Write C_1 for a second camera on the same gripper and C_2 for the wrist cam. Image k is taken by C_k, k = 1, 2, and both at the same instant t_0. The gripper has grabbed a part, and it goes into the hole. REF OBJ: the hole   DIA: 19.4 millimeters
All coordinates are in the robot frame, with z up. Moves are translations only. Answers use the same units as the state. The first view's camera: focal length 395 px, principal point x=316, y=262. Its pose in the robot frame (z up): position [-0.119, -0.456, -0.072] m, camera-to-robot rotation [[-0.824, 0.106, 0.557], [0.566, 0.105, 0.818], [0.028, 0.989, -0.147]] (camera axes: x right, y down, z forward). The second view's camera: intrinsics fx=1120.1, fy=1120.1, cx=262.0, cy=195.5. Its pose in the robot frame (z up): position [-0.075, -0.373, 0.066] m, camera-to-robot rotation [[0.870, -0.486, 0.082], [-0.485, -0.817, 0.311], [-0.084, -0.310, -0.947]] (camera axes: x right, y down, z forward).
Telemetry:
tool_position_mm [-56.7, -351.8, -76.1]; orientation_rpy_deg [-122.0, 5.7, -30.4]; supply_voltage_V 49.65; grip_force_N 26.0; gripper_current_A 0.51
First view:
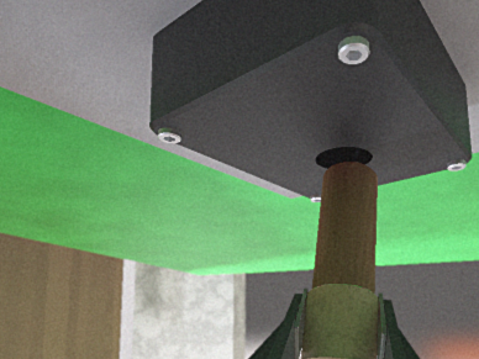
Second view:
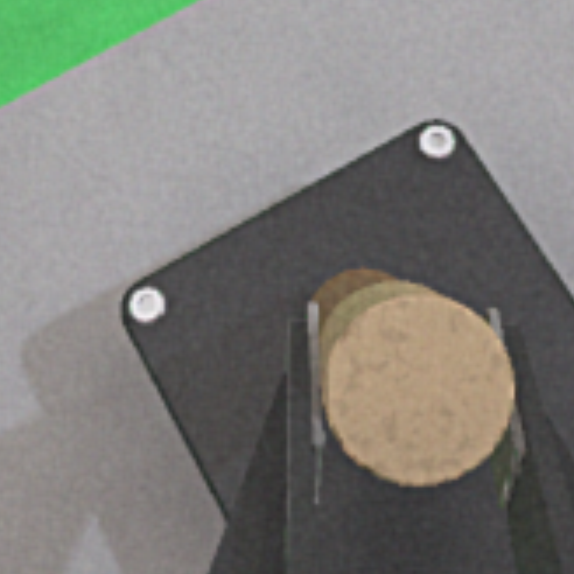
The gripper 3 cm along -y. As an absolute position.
[-56.7, -381.8, -76.1]
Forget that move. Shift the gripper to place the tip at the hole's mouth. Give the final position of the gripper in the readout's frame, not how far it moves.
[-57.4, -357.3, -80.1]
